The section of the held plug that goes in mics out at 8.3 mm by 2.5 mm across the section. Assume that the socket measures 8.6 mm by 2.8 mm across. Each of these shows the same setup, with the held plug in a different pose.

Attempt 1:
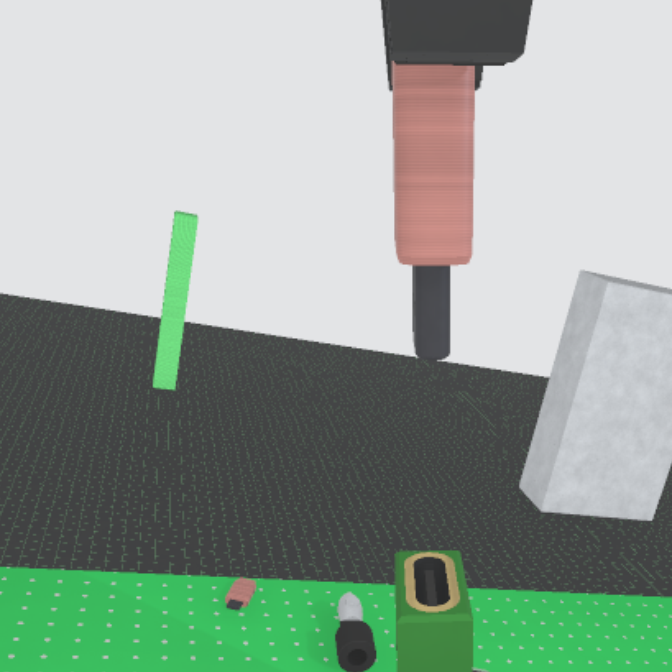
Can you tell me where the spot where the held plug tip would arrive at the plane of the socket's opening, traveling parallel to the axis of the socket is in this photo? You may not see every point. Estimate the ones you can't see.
[431, 580]

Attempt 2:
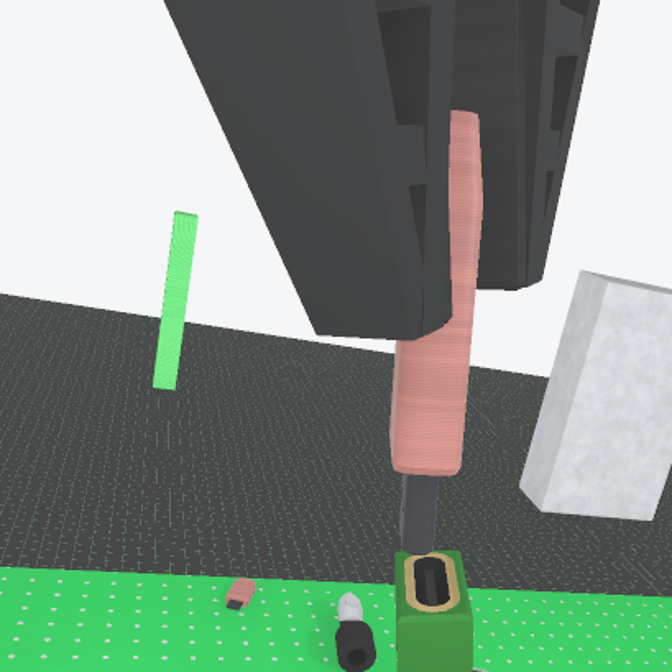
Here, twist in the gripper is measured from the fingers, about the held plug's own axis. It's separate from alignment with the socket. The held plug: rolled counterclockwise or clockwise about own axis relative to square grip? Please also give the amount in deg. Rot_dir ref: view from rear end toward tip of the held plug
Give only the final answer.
counterclockwise, 29 deg
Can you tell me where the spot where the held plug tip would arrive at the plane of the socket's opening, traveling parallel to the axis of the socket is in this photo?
[415, 582]

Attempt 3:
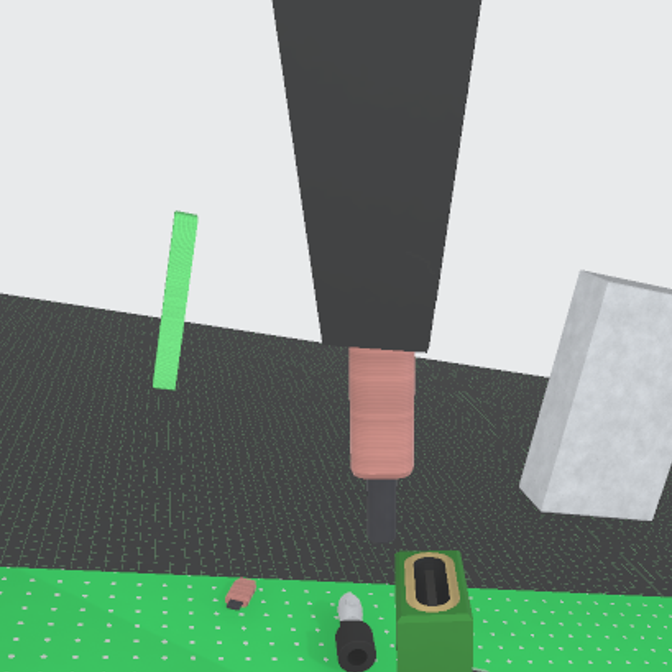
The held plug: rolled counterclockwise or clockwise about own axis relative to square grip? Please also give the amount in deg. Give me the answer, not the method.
counterclockwise, 6 deg
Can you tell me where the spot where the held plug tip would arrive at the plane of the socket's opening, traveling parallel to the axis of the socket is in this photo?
[381, 546]

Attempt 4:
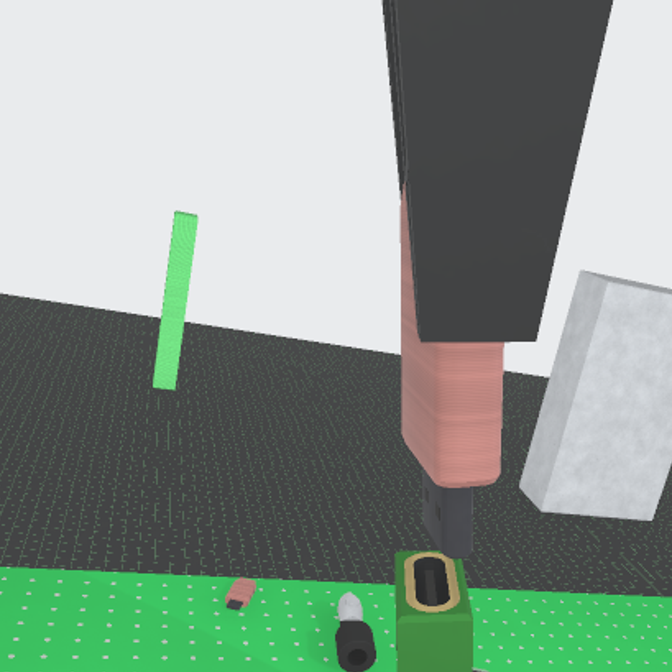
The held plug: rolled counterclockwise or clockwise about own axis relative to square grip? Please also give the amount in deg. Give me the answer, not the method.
counterclockwise, 11 deg
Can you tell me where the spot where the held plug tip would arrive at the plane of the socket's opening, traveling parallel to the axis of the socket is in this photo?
[446, 576]

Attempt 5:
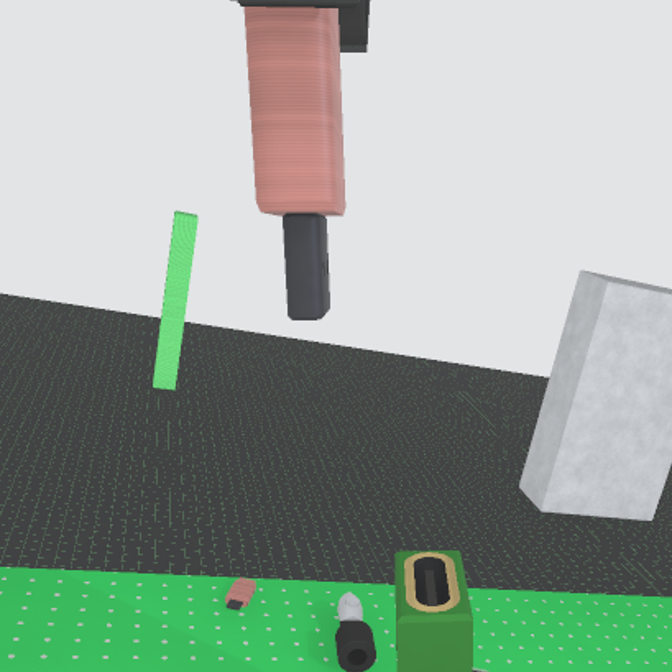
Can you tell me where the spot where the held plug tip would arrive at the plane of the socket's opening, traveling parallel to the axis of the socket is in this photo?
[324, 596]

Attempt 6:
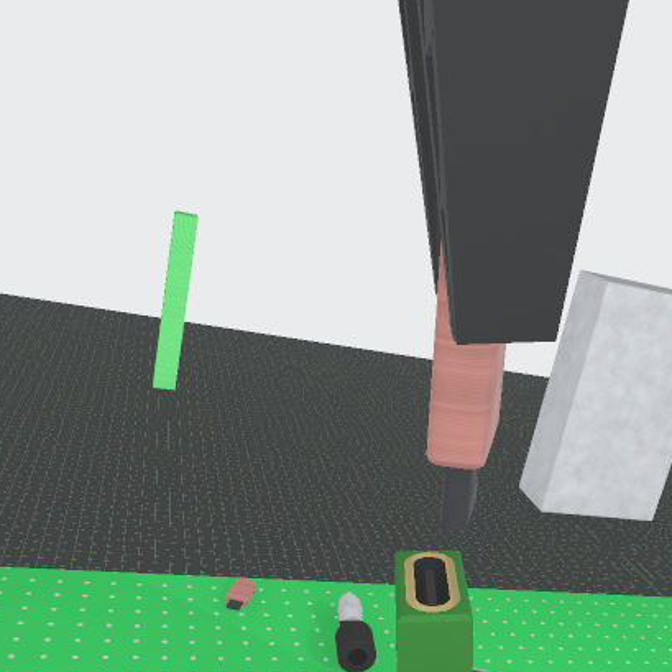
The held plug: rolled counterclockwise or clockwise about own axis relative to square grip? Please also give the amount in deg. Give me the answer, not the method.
clockwise, 13 deg
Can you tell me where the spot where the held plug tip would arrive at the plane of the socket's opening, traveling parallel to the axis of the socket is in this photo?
[458, 533]

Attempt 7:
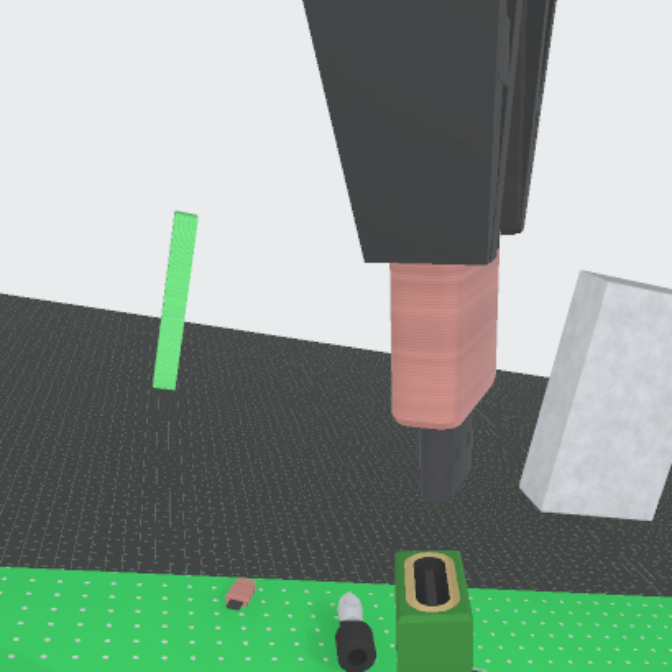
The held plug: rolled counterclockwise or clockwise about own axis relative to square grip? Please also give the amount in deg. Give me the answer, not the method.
clockwise, 6 deg
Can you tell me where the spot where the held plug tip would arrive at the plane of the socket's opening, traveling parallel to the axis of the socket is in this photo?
[446, 580]
